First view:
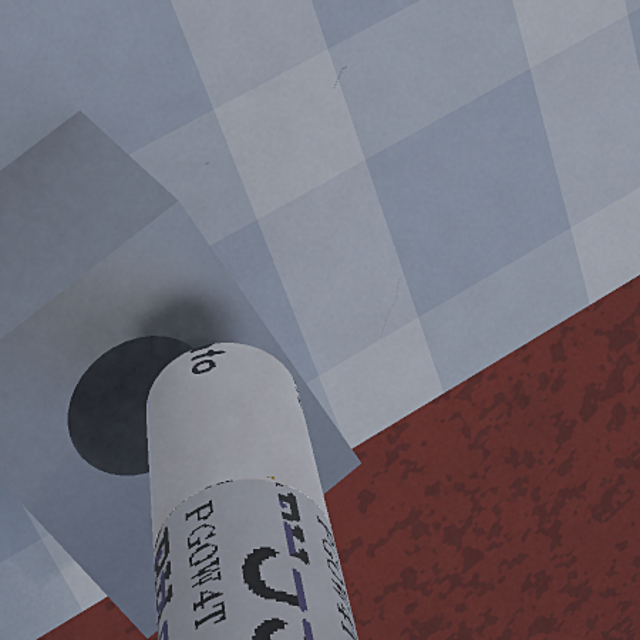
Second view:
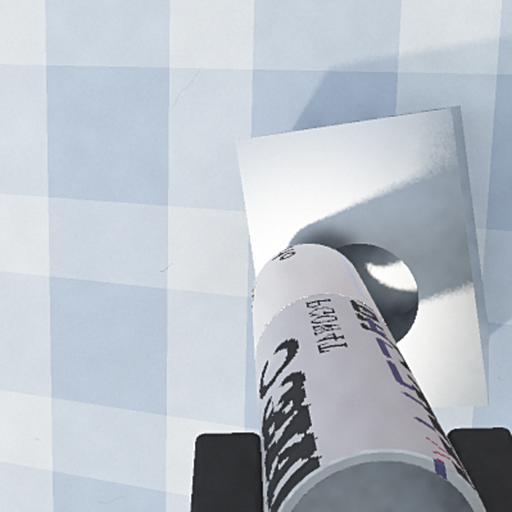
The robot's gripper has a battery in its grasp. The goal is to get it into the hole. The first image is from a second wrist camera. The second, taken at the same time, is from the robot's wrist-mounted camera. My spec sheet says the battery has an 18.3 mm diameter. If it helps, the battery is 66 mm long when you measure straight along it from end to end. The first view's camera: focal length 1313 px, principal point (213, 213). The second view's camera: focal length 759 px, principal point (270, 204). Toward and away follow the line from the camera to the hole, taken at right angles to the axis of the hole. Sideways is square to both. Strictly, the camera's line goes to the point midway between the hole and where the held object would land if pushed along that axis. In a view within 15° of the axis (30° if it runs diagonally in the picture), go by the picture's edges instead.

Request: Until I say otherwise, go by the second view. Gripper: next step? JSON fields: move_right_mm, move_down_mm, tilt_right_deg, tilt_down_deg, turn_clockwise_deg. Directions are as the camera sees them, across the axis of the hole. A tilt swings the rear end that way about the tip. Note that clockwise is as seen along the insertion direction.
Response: {"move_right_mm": 7.9, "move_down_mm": 1.4, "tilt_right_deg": -18, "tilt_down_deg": -3, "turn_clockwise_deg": 0}
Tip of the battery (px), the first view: (222, 406)
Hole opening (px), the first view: (142, 406)
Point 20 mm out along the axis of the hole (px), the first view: (205, 492)
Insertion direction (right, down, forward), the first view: [-0.39, -0.34, 0.86]
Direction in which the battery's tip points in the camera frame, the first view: [-0.08, -0.43, 0.90]
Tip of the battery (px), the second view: (307, 297)
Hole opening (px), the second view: (361, 298)
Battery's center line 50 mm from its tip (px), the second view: (352, 457)
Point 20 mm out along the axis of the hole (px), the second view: (339, 333)
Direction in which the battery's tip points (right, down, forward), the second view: [-0.04, -0.20, 0.98]
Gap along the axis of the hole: 6.6 mm
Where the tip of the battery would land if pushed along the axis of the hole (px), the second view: (316, 287)
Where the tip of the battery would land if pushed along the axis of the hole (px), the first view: (201, 381)

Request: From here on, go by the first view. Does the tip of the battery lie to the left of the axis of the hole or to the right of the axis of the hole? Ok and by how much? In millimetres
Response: Right, 7.6 mm
